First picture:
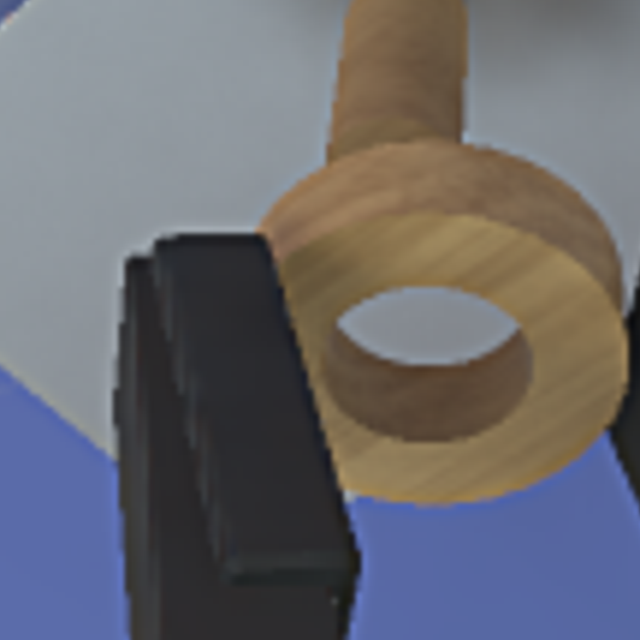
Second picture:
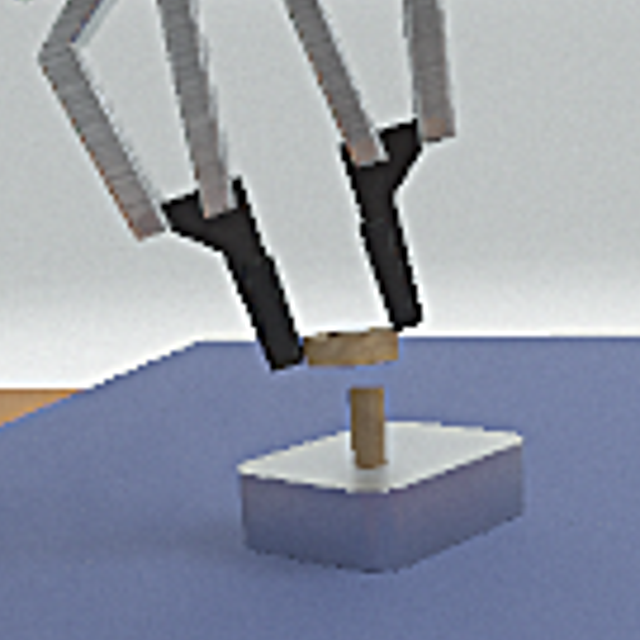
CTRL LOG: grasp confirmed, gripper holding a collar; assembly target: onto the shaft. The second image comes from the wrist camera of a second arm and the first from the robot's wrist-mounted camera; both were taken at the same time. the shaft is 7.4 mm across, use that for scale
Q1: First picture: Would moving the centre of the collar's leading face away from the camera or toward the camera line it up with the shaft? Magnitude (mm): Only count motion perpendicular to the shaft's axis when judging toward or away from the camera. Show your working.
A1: The first picture: leading end at (428, 290), shaft at (391, 175)
The second picture: leading end at (352, 361), shaft at (366, 388)
Let g be the gap along the axis, d the offset away from the first picture's camera, and s the offset to the right in the first picture
s ≈ 2.4 mm
In the first picture it looks 5.9 mm out along the axis: 0.55 g + 0.84 d - 0.02 s = 5.9
In the second picture it looks 5.8 mm out along the axis: 0.98 g + 0.18 d - 0.02 s = 5.8
Solving: g = 5.3 mm, d = 3.6 mm
So: Toward, 3.6 mm

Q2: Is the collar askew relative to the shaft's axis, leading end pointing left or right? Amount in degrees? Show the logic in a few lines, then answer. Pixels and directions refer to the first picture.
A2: Leading end at (428, 290)
10 mm back along its center line: (424, 417)
If it were straight, that would be at (420, 407)
The difference has a component of 4.9 px right
At about 20.28 px/mm, that's 4.9 / 20.28 = 0.2 mm
Its back end leans asin(0.2 / 10) = 1° that way, so its leading end points left
So: Left, 1 deg

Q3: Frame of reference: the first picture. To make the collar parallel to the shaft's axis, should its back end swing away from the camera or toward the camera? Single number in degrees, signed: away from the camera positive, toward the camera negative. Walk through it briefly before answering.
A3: If it were straight, the collar would be seen about 36° from end-on
It's seen about 40° from end-on
Its back end leans 40 - 36 = 4° away from the camera, so its leading end points toward the camera
So: -4

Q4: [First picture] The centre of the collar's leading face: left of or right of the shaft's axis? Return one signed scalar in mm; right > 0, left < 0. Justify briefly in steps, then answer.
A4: Leading end at (428, 290), shaft at (391, 175)
Gap along the axis ≈ 5.2 mm
Pushed straight on, it lands at (432, 234)
Its miss has a component of 45.0 px right
Scale that way ≈ 18.45 px/mm
Offset = 45.0 / 18.45 = 2.4 mm
So: 2.4
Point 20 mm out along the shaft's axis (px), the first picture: (369, 405)
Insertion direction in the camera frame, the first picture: [0.22, -0.62, 0.75]
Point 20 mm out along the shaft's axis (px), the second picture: (362, 294)
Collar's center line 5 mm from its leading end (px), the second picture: (350, 338)
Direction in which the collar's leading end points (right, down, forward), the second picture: [0.06, 0.99, 0.09]
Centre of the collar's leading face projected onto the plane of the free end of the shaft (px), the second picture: (353, 386)
